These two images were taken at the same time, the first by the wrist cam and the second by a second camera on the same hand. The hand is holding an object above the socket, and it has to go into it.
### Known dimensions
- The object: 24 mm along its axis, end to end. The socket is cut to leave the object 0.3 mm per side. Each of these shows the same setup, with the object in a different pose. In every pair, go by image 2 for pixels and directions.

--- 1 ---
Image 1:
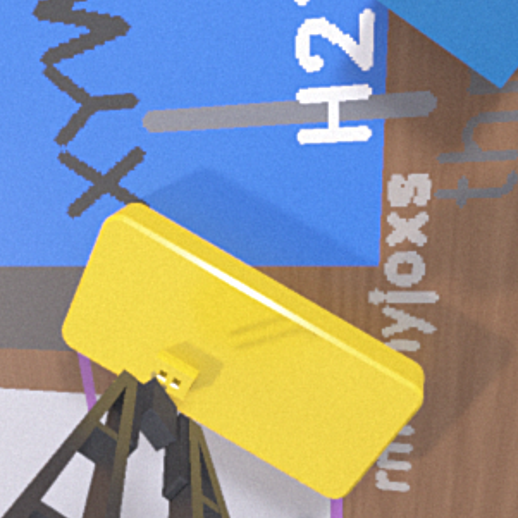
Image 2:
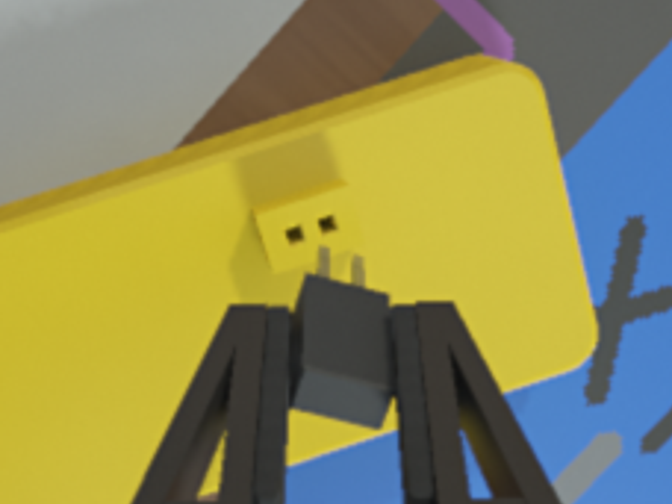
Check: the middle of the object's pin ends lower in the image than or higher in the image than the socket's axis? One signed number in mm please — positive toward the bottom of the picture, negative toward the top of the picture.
1
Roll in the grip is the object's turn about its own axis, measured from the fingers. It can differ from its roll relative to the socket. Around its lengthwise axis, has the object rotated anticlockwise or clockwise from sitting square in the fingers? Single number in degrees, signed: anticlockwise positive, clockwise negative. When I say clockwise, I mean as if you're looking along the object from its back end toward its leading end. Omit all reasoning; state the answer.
-18
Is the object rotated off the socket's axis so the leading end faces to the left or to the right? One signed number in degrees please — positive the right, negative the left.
10
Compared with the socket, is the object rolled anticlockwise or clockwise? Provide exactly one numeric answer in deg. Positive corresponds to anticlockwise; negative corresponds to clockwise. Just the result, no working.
-31

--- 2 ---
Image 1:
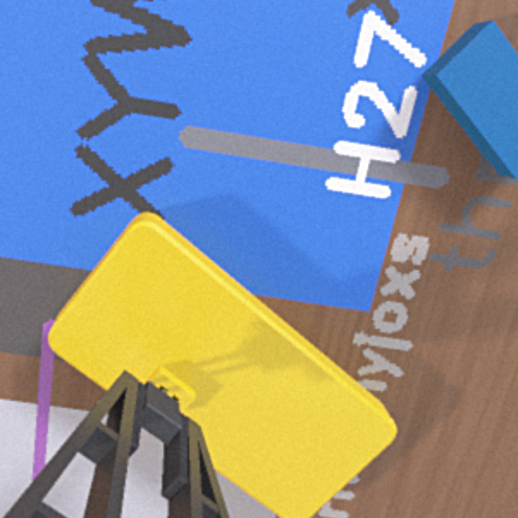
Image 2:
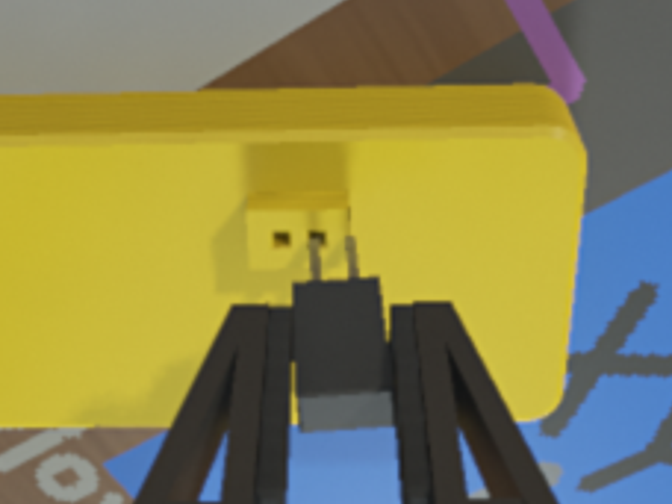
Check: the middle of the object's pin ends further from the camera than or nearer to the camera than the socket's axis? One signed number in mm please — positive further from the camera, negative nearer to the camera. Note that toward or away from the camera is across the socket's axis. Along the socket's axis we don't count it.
0
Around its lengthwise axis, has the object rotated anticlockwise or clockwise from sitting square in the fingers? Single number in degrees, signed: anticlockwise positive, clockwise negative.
2
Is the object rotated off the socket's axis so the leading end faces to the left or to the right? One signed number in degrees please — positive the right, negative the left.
-3
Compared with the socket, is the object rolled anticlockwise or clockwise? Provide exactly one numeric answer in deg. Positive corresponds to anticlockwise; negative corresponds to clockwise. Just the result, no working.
2

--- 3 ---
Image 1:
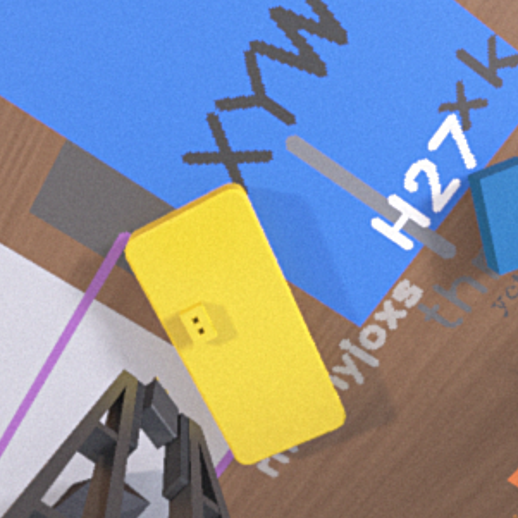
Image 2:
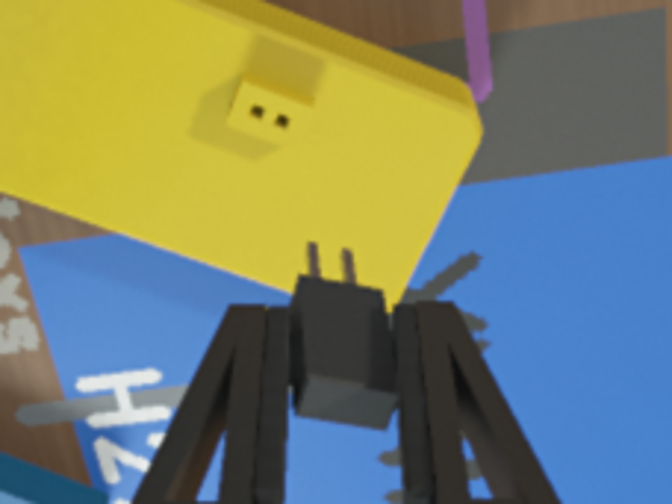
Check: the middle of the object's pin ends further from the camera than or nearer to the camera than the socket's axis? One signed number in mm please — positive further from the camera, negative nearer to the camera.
-4
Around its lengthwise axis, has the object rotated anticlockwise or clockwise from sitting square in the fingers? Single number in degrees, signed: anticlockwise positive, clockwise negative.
-16
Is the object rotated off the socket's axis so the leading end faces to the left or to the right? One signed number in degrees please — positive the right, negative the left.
-4
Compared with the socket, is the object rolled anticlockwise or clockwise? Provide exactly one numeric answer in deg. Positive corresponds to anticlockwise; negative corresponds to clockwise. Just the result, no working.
8

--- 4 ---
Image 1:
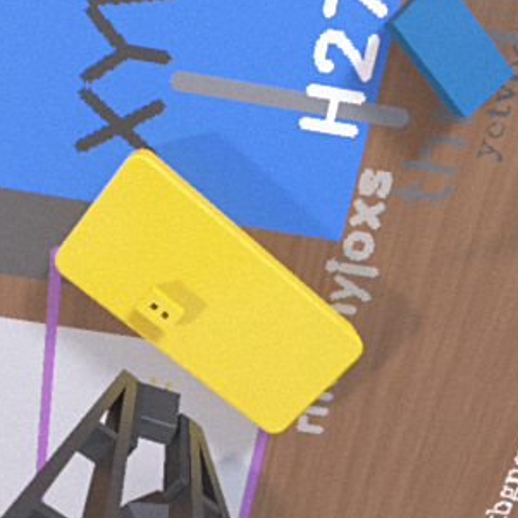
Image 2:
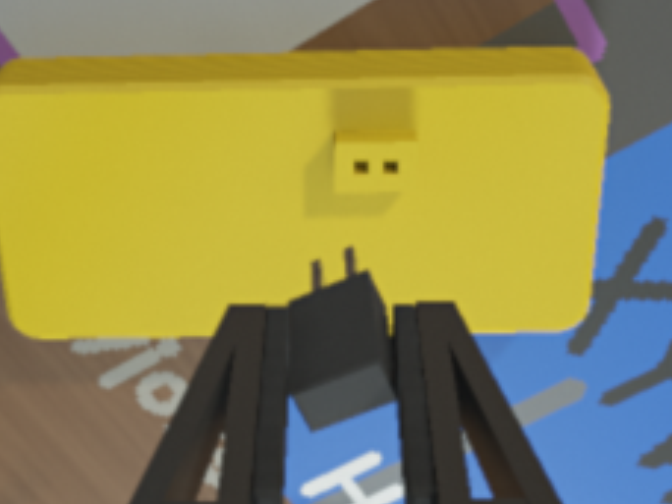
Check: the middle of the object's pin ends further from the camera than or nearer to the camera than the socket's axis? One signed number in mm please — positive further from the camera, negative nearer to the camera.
-3
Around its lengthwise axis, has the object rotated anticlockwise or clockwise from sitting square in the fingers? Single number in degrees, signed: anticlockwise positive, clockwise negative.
23
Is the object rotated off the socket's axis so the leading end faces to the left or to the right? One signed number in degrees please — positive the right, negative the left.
-2
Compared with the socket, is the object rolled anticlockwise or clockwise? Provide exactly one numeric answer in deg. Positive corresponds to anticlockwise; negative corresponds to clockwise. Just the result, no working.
23

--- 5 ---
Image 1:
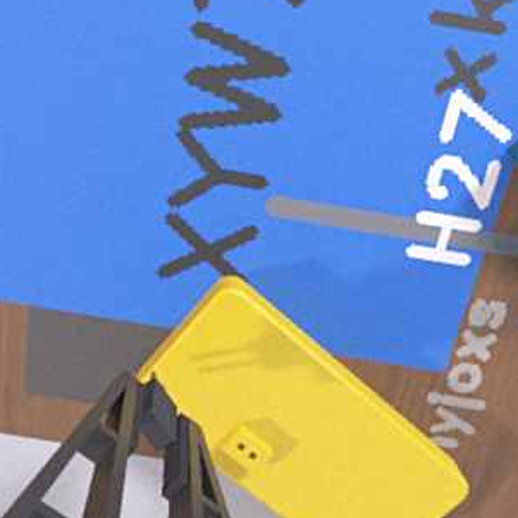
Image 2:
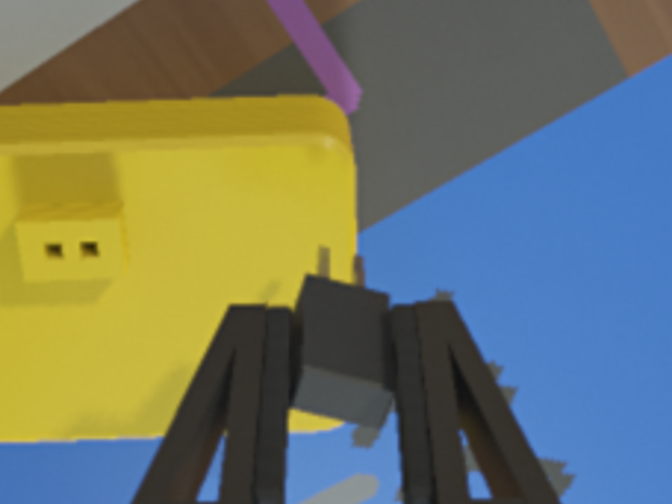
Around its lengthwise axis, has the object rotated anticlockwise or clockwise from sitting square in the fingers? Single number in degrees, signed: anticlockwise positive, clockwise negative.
-17
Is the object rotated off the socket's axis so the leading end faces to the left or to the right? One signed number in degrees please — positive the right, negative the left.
2
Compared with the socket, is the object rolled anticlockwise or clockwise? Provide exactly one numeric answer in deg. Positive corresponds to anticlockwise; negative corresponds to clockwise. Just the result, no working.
-17
